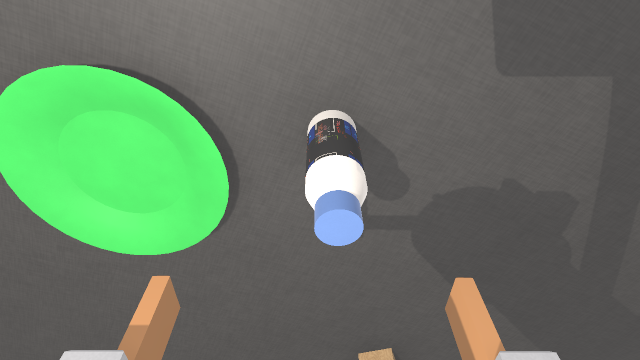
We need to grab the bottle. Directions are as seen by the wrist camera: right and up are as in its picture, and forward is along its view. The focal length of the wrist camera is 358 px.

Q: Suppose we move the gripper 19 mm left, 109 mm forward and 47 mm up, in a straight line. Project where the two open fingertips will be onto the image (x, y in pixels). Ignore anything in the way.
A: (213, 169) and (363, 171)

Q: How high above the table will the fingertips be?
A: 65 mm

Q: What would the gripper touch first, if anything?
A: The bottle
